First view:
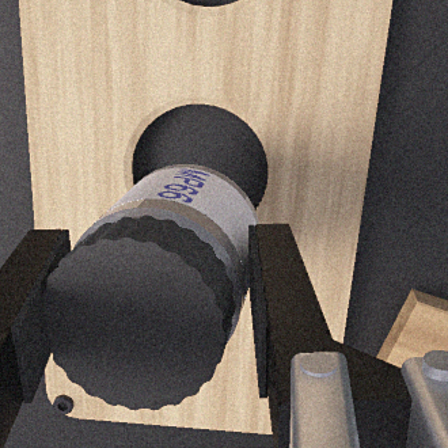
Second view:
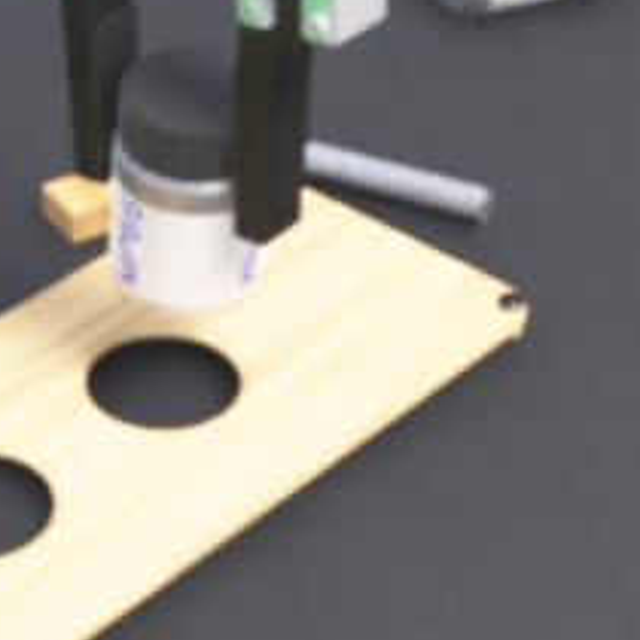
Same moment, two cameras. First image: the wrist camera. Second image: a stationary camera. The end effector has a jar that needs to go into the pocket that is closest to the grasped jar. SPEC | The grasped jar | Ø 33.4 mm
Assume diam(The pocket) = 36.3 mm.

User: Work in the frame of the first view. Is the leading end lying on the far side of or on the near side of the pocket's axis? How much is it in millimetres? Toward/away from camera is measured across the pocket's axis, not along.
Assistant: Far side, 7 mm
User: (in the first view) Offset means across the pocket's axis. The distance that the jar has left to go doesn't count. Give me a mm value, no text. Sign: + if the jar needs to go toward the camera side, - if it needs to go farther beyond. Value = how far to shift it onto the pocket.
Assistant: 7
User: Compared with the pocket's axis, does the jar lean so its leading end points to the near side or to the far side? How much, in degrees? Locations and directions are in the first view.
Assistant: Far side, 1°
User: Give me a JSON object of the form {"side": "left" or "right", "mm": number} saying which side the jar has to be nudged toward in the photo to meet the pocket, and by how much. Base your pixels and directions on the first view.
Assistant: {"side": "left", "mm": 2}
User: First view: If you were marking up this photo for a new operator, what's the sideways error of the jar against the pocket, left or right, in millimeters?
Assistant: Right, 2 mm
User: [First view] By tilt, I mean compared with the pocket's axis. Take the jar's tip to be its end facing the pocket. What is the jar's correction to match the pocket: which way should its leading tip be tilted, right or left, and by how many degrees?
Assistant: Left, 6 degrees
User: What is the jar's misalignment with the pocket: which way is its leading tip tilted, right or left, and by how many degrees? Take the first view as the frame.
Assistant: Right, 6 degrees
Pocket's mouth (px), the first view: [199, 174]
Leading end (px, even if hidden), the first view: [190, 232]
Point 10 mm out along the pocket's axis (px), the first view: [195, 185]
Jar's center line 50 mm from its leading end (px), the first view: [131, 327]
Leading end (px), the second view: [183, 276]
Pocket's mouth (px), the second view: [162, 376]
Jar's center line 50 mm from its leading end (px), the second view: [197, 91]
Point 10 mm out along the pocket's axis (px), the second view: [163, 341]
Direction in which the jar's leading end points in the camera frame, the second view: [0.01, 0.72, 0.70]
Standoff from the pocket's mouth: 24 mm
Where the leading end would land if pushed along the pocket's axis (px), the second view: [182, 362]
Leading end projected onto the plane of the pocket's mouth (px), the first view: [199, 199]
